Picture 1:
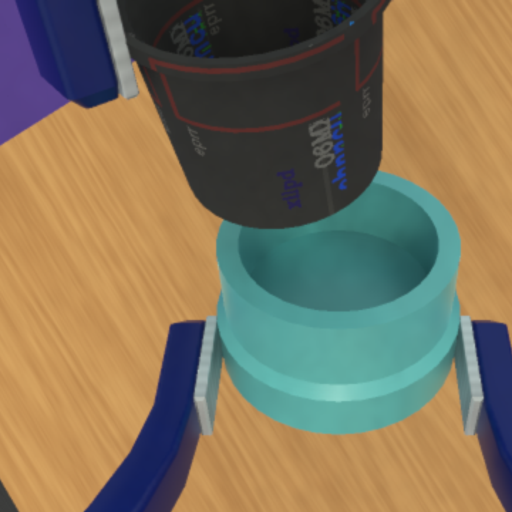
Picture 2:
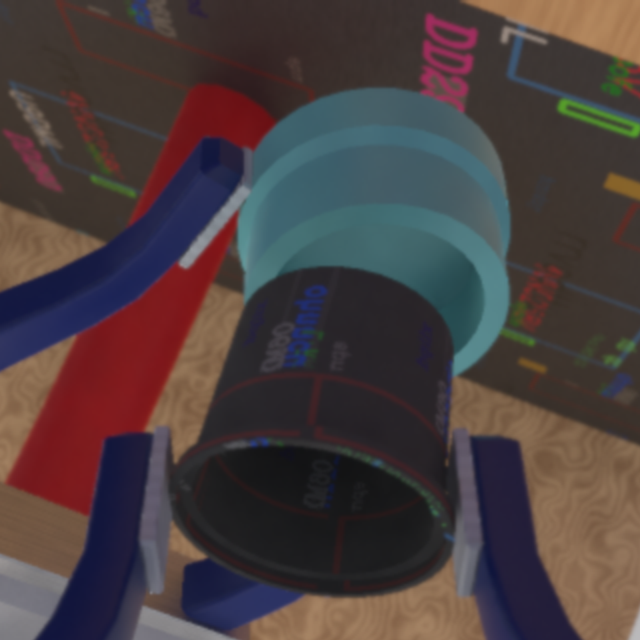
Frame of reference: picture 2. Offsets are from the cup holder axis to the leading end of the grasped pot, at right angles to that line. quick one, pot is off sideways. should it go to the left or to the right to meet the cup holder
to the right

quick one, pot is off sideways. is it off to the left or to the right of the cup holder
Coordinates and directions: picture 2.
to the left

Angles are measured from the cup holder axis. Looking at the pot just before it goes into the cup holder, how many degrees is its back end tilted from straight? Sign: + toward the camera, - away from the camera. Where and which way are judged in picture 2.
-3°

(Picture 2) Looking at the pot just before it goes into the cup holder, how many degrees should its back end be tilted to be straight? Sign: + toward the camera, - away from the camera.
+3°

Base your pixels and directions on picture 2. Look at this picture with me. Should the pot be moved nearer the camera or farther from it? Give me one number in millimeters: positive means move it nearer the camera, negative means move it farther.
-6.8 mm

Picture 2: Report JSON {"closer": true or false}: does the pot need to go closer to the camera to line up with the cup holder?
{"closer": false}

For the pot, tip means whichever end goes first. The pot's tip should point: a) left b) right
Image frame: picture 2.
a

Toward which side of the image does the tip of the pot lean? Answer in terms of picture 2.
Right
